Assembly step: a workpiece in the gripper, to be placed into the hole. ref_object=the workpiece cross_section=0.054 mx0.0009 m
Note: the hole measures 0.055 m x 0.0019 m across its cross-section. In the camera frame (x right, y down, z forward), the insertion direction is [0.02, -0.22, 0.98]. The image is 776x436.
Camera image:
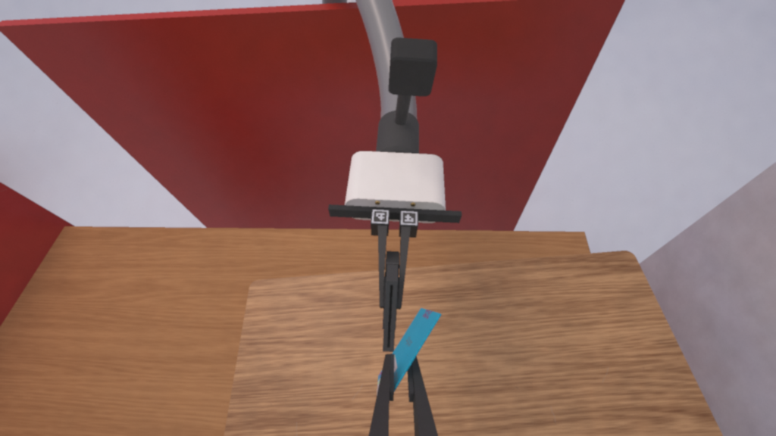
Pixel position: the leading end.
[400, 341]
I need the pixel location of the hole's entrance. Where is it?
[390, 317]
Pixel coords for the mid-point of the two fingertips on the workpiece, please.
[400, 358]
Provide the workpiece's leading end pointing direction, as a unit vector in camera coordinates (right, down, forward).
[-0.01, 0.23, 0.97]
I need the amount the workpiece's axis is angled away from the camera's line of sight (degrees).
7
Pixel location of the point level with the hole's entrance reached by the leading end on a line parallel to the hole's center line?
[400, 317]
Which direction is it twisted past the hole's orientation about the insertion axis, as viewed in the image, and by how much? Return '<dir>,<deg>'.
clockwise,31
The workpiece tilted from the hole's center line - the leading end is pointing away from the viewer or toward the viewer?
Away
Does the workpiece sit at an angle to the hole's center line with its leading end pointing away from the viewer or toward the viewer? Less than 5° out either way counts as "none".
Away
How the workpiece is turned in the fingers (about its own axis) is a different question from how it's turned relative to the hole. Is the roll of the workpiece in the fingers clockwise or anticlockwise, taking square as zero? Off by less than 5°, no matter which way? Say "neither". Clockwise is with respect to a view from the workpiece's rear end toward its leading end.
Clockwise
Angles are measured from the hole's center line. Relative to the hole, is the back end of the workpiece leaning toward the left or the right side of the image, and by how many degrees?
Toward the right side, 2 degrees
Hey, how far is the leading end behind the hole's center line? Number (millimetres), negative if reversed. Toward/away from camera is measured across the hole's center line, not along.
-0.2
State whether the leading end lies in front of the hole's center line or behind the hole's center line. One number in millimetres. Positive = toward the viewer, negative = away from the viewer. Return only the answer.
0.2
